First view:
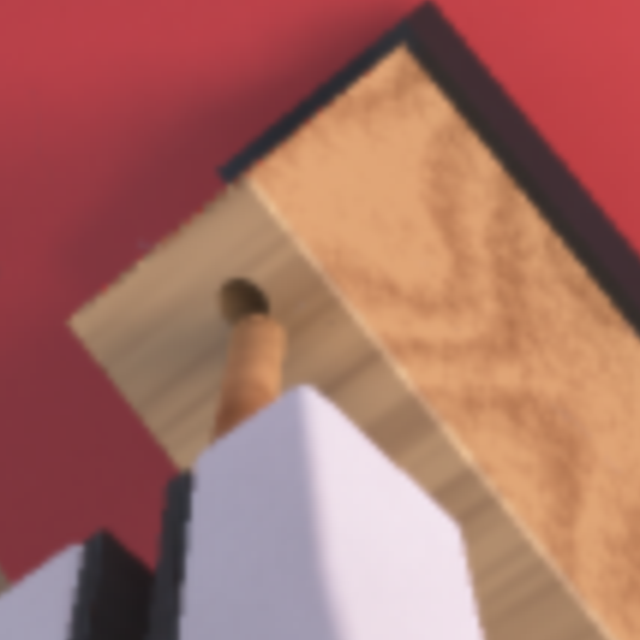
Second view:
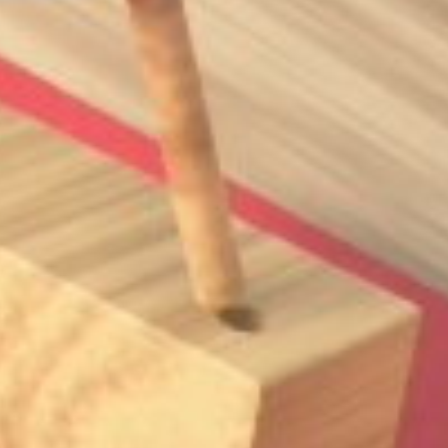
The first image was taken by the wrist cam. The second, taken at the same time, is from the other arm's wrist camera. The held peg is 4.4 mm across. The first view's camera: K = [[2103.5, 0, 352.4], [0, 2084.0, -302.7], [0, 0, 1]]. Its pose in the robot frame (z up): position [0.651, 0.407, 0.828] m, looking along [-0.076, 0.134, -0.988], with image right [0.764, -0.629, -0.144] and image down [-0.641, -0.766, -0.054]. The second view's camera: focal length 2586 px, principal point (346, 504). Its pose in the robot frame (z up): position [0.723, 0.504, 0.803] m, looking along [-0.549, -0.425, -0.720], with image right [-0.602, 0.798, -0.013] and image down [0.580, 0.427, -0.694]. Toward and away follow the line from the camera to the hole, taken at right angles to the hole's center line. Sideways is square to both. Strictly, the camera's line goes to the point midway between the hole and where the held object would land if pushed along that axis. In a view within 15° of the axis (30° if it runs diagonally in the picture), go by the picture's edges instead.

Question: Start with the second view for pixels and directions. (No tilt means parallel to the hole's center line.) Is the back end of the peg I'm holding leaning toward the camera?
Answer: Yes.
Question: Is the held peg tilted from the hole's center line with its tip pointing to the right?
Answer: yes
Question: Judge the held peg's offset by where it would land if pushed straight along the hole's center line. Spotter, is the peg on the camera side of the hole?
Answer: No
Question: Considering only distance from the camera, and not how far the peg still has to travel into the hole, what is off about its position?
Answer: It is too far from the camera
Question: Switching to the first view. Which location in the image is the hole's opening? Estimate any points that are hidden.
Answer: (243, 305)
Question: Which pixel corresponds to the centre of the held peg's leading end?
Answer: (258, 337)
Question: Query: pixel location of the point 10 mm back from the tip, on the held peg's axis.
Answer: (248, 400)
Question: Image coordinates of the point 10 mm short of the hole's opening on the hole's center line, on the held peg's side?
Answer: (188, 358)
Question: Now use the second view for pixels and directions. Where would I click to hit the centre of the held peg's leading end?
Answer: (222, 297)
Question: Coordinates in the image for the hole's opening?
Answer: (244, 319)
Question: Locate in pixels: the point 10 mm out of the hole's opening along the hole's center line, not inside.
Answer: (263, 213)
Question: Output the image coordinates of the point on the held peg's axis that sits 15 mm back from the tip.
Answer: (186, 140)
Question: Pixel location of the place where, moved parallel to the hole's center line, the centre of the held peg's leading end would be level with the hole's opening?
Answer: (221, 305)
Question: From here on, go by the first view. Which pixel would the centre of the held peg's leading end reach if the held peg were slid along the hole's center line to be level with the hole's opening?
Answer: (262, 333)
